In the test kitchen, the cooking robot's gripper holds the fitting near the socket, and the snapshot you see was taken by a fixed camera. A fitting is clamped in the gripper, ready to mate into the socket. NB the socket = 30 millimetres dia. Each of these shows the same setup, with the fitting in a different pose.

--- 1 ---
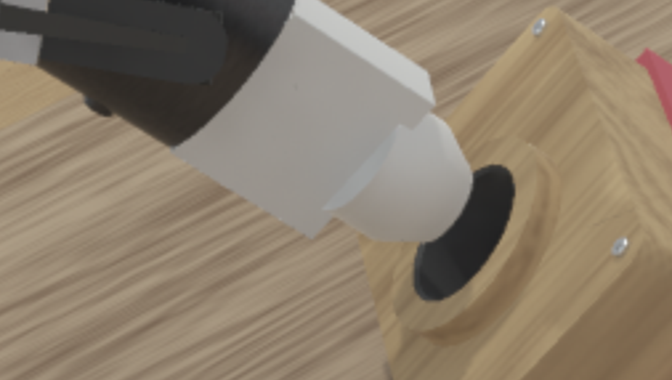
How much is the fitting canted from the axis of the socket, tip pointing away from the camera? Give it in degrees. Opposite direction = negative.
0

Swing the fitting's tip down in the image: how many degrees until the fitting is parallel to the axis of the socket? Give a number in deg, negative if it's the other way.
0

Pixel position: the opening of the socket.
(463,232)

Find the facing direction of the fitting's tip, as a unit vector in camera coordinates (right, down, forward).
[0.75, 0.44, 0.49]

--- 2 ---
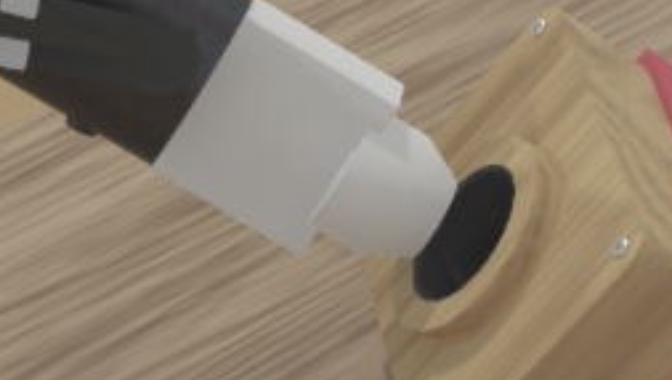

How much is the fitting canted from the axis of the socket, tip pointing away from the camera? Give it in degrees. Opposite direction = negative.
-18

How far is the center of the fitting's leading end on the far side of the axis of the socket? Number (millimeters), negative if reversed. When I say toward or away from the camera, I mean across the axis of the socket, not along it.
6

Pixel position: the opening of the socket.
(463,232)

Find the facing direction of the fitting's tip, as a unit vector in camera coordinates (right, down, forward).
[0.85, 0.49, 0.20]

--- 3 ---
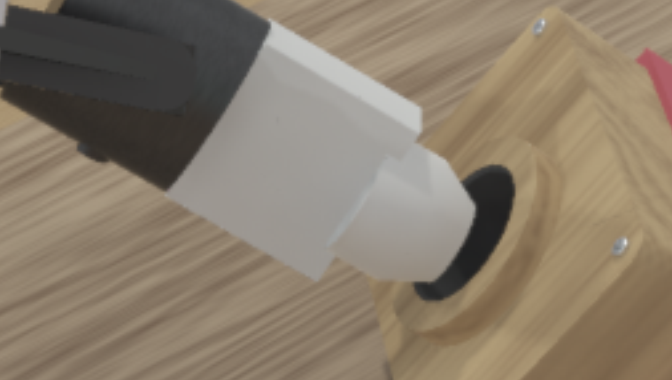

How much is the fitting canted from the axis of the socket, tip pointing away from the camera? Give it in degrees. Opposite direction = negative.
-13

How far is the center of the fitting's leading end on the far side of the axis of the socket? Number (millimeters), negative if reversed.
-4

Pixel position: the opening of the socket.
(463,232)

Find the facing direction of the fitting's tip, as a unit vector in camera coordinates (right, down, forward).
[0.84, 0.47, 0.27]

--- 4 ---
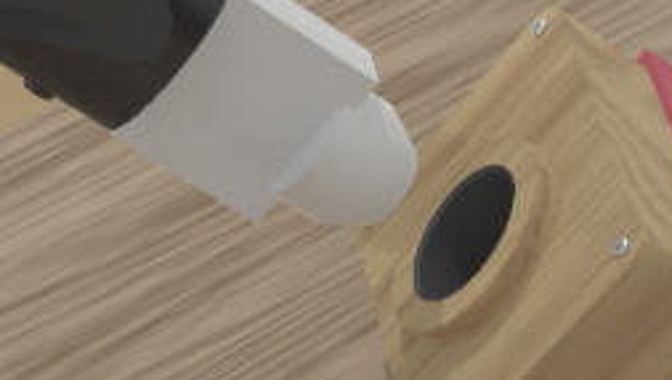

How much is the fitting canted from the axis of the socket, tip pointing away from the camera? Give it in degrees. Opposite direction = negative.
0

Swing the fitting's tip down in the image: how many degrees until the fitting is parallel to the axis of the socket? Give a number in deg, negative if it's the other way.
0

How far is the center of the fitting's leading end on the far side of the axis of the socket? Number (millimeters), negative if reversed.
0

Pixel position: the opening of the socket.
(463,232)

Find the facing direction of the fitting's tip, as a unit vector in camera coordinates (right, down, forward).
[0.75, 0.44, 0.49]

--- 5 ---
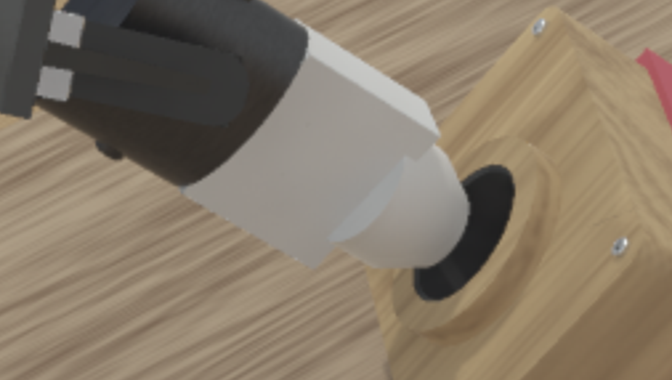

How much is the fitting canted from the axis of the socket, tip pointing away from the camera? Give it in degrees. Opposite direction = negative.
8

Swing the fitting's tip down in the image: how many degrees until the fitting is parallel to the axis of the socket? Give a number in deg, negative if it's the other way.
1

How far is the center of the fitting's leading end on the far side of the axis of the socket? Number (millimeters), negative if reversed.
6

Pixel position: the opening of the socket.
(463,232)

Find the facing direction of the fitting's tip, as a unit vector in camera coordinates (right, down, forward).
[0.70, 0.38, 0.60]

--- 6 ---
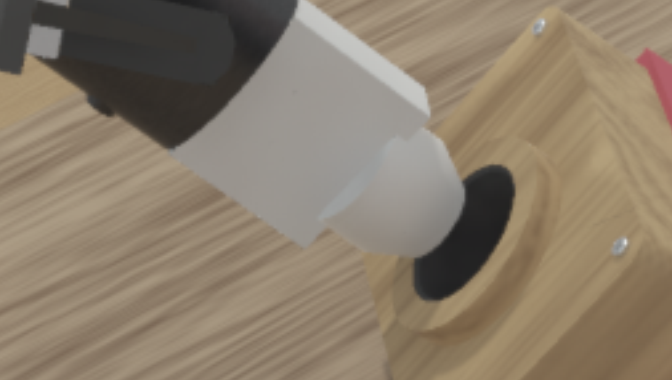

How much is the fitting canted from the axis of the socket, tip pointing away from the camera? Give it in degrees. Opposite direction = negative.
-2

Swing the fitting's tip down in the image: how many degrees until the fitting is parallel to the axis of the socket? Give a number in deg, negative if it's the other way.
-3

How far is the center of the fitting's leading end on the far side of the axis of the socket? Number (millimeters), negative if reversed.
9

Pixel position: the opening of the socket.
(463,232)

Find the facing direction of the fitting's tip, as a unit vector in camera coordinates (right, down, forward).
[0.74, 0.50, 0.46]

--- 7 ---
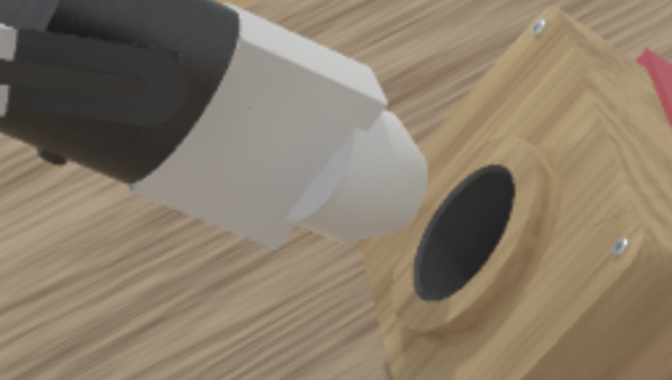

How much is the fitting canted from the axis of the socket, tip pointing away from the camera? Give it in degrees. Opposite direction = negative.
8

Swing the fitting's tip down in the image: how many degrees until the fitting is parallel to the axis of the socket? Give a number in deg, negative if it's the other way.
7

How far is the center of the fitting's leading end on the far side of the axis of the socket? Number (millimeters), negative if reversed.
0

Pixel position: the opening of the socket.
(463,232)

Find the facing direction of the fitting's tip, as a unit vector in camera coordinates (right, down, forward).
[0.76, 0.28, 0.59]

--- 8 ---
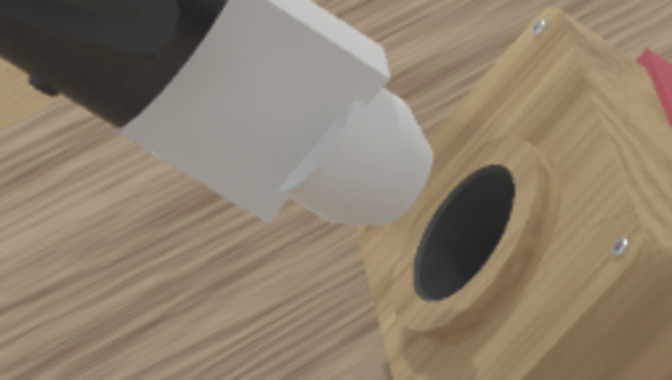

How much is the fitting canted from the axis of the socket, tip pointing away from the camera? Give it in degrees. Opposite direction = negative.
-3

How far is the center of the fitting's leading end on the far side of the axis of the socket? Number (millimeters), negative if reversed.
-13

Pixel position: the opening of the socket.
(463,232)

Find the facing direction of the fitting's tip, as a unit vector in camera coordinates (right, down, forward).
[0.77, 0.45, 0.44]
